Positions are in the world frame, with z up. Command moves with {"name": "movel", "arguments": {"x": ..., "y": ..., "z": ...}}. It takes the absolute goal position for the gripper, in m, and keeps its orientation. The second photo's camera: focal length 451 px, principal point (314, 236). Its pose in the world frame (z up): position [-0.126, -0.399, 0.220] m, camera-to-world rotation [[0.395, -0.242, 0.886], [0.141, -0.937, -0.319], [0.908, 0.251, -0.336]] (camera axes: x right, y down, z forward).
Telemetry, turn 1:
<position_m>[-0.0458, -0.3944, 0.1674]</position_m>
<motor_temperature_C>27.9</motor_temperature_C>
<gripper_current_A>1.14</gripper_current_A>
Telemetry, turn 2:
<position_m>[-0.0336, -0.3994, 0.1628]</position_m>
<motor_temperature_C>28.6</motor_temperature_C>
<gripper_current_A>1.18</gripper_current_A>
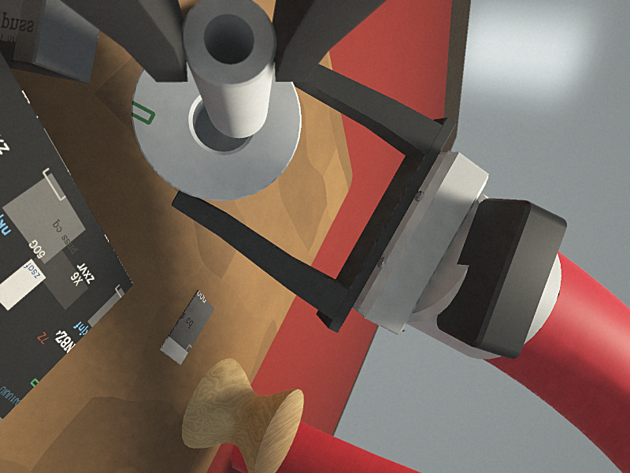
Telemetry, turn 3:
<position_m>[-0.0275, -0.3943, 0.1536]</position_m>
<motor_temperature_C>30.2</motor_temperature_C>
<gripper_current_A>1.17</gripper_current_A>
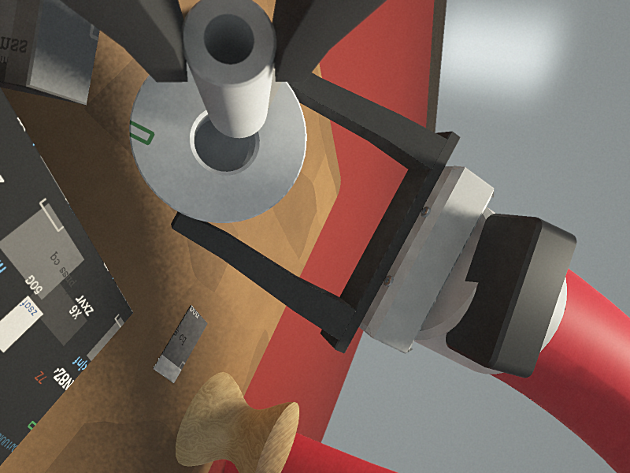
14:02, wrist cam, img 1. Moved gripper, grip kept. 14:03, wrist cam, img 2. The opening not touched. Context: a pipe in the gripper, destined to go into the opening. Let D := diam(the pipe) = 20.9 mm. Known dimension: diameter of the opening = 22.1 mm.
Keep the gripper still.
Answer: {"name": "movel", "arguments": {"x": -0.0275, "y": -0.3943, "z": 0.1536}}
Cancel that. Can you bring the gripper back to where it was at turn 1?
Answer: {"name": "movel", "arguments": {"x": -0.0458, "y": -0.3944, "z": 0.1674}}
